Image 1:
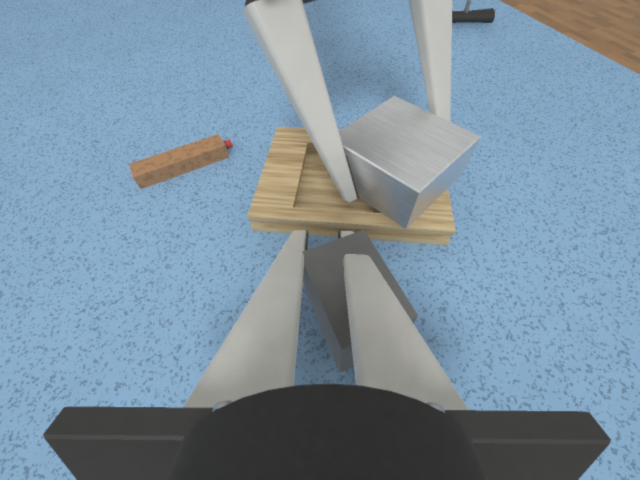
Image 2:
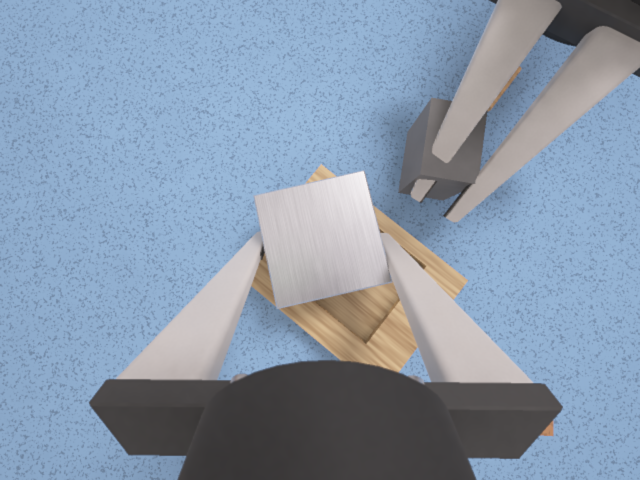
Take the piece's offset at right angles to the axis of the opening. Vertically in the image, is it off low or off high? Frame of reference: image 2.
High
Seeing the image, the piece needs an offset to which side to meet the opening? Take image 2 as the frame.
The right
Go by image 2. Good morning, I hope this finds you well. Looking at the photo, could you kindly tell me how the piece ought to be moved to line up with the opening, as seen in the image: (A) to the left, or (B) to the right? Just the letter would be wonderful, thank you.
B
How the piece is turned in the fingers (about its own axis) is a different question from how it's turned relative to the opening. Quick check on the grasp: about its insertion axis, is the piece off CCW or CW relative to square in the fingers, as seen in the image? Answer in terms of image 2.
CCW
